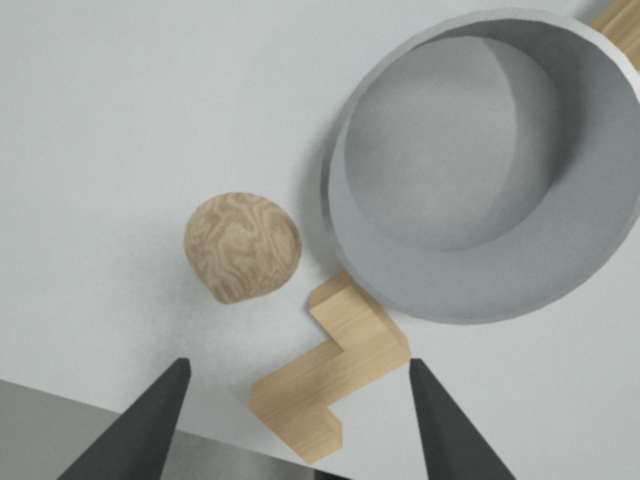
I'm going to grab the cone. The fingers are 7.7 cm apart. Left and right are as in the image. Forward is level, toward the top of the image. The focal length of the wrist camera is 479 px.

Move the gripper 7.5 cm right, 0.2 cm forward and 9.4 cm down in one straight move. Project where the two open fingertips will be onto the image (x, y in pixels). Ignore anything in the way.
(377, 244) and (524, 244)

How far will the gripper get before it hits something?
About 9.5 cm
